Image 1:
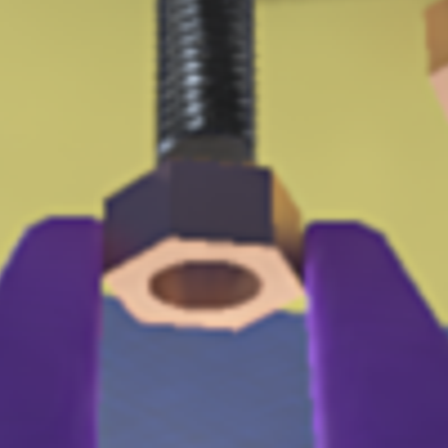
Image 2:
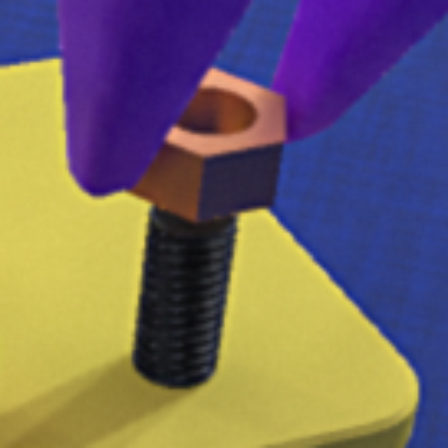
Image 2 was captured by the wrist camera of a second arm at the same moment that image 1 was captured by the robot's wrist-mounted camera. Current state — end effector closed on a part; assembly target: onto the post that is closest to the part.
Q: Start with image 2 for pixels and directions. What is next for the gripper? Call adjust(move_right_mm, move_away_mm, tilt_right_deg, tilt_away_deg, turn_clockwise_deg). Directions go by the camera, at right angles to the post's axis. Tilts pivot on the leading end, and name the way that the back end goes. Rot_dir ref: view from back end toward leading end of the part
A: adjust(-0.1, -0.1, 0, 0, 0)
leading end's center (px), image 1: (204, 202)
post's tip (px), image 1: (206, 162)
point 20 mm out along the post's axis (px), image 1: (206, 413)
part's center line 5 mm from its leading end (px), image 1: (204, 263)
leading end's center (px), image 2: (199, 178)
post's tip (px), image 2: (194, 212)
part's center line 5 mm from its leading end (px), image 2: (205, 129)
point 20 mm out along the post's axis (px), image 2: (221, 8)
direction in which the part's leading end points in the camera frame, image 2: [-0.02, 0.81, 0.59]
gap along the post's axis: 3.4 mm
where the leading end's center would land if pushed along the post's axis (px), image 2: (195, 211)
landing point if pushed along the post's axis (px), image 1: (204, 163)
